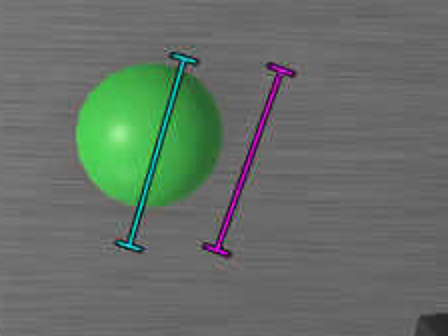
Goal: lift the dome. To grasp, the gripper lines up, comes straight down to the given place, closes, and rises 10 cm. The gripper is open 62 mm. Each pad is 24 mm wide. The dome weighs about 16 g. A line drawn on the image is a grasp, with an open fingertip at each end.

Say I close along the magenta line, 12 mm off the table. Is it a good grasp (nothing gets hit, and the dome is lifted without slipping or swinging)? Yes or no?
No
